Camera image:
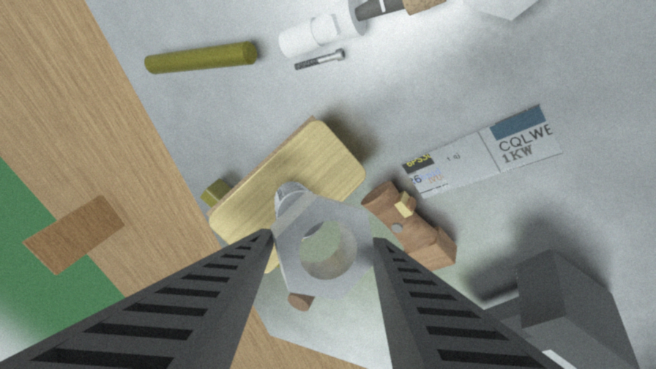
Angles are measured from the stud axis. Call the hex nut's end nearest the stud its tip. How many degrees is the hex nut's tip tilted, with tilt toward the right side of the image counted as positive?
-6°
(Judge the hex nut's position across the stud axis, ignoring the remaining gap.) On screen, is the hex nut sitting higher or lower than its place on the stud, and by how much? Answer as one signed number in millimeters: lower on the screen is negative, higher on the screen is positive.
-8.4 mm
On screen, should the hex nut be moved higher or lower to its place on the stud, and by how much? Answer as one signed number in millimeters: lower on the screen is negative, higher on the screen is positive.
+8.4 mm
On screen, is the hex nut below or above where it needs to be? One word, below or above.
below
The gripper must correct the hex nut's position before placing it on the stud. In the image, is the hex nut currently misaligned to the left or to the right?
To the right
